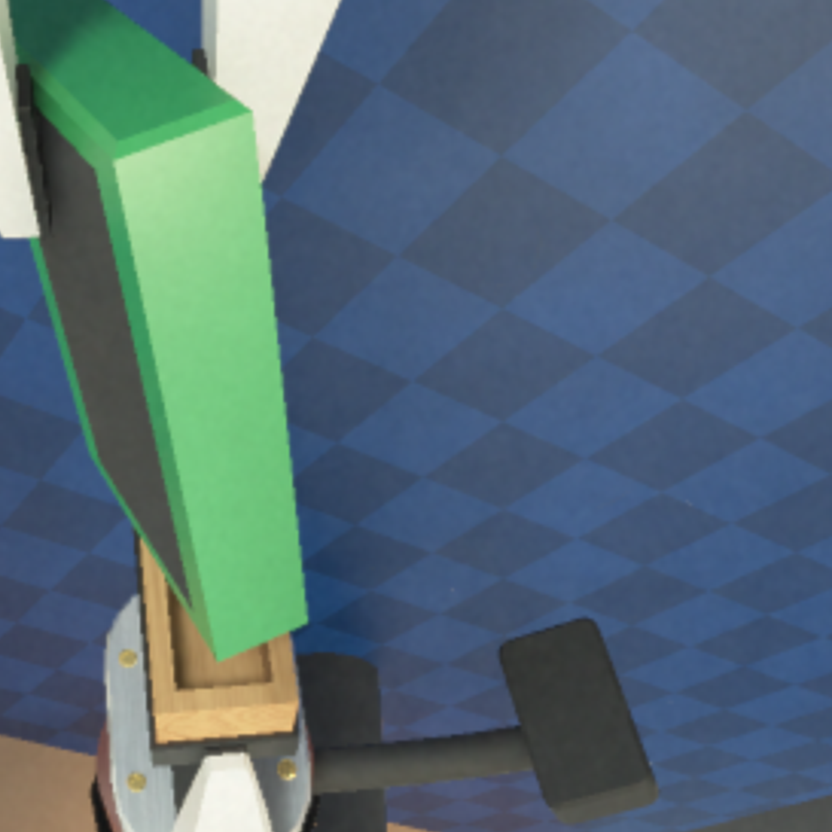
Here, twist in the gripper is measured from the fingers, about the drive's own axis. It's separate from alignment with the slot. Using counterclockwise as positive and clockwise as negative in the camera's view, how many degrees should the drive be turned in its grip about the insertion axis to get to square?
-19°
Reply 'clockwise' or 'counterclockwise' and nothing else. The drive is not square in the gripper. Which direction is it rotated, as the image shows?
counterclockwise
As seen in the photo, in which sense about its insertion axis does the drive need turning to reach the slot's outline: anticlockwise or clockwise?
clockwise
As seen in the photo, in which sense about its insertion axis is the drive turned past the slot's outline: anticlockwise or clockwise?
anticlockwise
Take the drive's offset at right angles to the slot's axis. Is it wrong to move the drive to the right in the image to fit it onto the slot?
No
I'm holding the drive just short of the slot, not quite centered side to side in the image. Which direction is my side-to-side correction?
Rightward.
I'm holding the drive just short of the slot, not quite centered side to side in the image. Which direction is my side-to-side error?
Leftward.
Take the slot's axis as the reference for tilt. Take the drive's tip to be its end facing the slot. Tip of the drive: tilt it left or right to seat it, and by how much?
Left by 8°
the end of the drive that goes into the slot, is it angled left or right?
right
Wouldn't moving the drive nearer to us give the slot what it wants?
No
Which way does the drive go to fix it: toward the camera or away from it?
Away from the camera, 6 mm.
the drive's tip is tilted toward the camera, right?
yes
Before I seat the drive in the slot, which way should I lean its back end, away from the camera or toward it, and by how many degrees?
Toward the camera, by 17 degrees.
